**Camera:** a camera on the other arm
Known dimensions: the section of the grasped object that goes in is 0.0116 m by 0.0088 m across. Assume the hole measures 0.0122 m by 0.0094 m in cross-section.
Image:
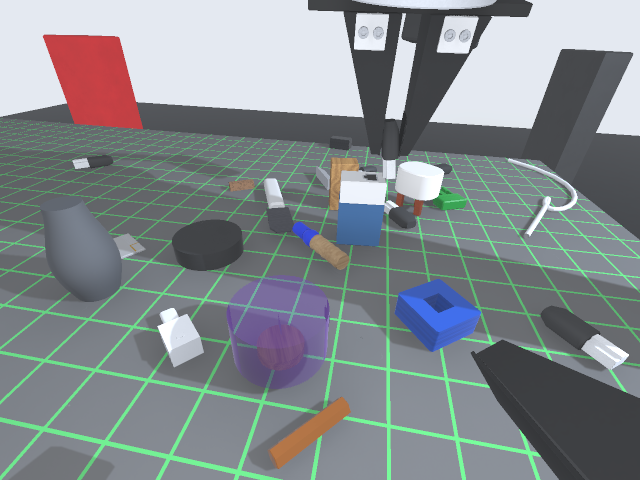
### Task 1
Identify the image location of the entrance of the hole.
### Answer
(371, 177)
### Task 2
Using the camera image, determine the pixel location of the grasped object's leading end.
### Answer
(390, 176)
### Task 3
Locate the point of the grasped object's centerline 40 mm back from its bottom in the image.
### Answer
(389, 121)
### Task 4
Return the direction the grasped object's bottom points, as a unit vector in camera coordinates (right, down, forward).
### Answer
[0.11, 0.85, 0.51]
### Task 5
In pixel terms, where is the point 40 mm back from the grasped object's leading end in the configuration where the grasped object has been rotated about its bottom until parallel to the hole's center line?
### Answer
(398, 121)
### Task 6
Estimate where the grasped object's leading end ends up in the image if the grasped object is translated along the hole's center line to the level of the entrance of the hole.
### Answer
(389, 178)
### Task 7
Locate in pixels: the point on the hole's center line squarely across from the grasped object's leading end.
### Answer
(371, 174)
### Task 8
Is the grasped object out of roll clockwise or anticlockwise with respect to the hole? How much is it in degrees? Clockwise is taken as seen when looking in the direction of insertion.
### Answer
Unclear from this view: probably between 21° clockwise and 9° anticlockwise. I'd look again from closer, or from another side.
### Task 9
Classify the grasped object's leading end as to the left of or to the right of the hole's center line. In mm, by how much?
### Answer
right, 13.7 mm
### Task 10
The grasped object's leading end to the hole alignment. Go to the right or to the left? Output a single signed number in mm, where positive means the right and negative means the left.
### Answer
-13.7
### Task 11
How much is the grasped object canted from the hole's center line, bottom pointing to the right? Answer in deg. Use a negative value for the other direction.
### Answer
8
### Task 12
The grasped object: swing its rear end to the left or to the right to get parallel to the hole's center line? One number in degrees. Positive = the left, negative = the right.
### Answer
-8
